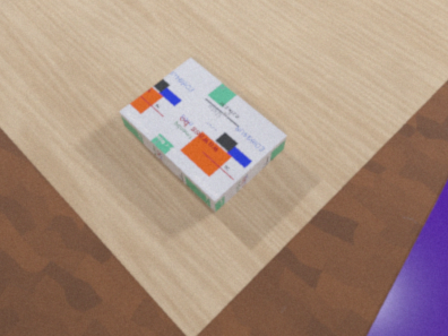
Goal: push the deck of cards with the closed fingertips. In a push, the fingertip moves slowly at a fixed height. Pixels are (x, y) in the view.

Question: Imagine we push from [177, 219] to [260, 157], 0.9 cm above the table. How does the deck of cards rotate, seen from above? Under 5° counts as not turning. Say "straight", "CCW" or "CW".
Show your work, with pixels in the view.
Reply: In the view, it goes mostly right.
The center of mass is at [202, 130].
The push's line passes below the center of mass.
Pushing right, below the center of mass, turns it counterclockwise.
Answer: CCW
